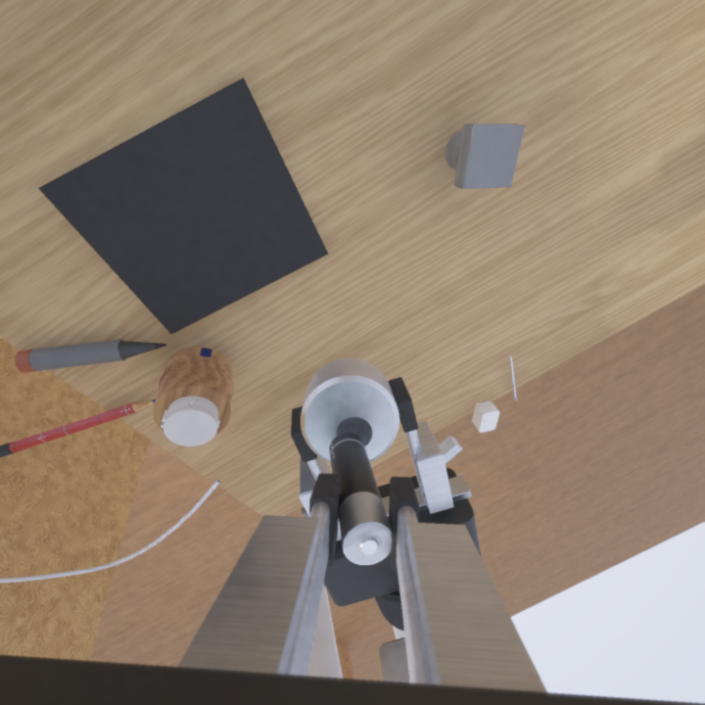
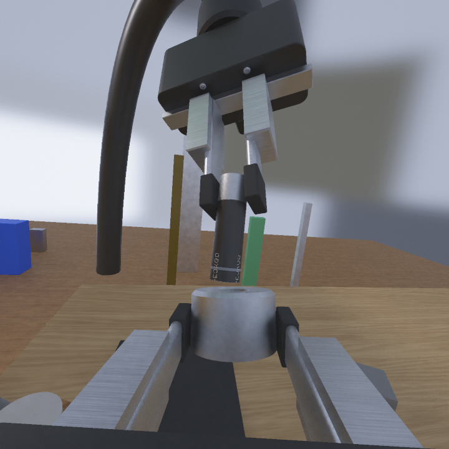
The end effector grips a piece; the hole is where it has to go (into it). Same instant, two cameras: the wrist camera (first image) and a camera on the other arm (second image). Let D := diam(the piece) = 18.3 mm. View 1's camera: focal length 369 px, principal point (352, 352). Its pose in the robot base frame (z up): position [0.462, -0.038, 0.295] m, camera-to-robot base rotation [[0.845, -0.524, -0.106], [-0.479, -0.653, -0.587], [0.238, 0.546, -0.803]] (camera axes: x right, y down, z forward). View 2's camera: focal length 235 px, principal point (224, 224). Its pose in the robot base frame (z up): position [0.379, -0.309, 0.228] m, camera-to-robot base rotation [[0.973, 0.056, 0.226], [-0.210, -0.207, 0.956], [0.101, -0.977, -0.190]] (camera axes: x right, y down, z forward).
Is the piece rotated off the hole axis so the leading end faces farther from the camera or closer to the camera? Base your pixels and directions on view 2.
Farther
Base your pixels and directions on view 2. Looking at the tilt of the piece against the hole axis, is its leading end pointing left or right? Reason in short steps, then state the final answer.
Leading end at (224, 280)
50 mm back along its center line: (232, 200)
If it were straight, that would be at (224, 200)
The difference has a component of 7.7 px right
At about 1.57 px/mm, that's 7.7 / 1.57 = 4.9 mm
Its tail end leans asin(4.9 / 50) = 6° that way, so its leading end points left
Answer: Left
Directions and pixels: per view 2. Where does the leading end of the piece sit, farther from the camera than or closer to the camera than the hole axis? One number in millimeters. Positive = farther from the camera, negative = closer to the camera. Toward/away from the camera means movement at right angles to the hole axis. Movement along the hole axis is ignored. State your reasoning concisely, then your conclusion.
View 2: leading end at (224, 280), hole at (233, 290)
View 1: leading end at (346, 448), hole at (354, 433)
Let g be the gap along the axis, d the offset away from view 2's camera, and s the offset to the right in view 2
s ≈ -5.5 mm
In view 2 it looks 5.3 mm out along the axis: 1.0 g + 0.09 d = 5.3
In view 1 it looks 7.1 mm out along the axis: 0.47 g - 0.86 d - 0.21 s = 7.1
Solving: g = 5.6 mm, d = -3.8 mm
Answer: -3.8
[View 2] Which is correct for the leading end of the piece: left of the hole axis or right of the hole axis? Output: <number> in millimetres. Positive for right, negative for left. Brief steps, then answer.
Leading end at (224, 280), hole at (233, 290)
Gap along the axis ≈ 5.7 mm
Pushed straight in, it lands at (224, 290)
Its miss has a component of 9.1 px left
Scale that way ≈ 1.65 px/mm
Offset = 9.1 / 1.65 = 5.5 mm
Answer: -5.5
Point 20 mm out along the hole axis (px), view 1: (355, 453)
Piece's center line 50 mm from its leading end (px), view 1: (362, 515)
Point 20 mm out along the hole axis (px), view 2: (233, 257)
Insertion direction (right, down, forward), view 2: [0.00, 0.98, -0.18]
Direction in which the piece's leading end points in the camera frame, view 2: [-0.10, 0.98, -0.14]
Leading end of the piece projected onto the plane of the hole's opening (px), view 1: (346, 442)
